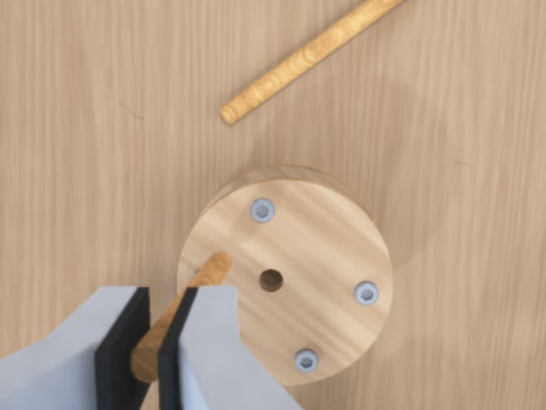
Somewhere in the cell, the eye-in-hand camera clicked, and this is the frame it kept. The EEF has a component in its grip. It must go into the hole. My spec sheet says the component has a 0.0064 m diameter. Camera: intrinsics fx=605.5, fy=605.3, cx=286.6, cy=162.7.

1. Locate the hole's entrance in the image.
(271, 280)
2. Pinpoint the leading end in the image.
(220, 262)
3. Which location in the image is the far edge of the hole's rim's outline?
(268, 292)
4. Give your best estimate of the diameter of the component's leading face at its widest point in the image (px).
19 px
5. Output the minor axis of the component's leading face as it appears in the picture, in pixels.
19 px
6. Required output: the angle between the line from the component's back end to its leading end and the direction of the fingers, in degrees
7 degrees
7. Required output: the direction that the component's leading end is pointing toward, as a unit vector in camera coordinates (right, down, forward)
[0.05, -0.05, 1.00]
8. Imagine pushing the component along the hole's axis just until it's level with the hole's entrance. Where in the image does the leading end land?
(222, 256)
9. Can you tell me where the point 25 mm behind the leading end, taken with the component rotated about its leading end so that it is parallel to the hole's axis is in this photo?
(208, 298)
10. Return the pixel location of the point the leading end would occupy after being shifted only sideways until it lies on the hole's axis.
(270, 287)
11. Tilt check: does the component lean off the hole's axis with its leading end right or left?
right
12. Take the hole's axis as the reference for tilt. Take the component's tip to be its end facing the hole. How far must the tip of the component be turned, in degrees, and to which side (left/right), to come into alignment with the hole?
4 degrees, left
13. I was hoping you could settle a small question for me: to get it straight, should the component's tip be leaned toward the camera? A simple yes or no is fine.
Yes
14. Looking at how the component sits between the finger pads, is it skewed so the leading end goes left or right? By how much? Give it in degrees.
right, 3 degrees
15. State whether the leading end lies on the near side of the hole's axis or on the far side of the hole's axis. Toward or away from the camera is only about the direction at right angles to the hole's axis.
near side
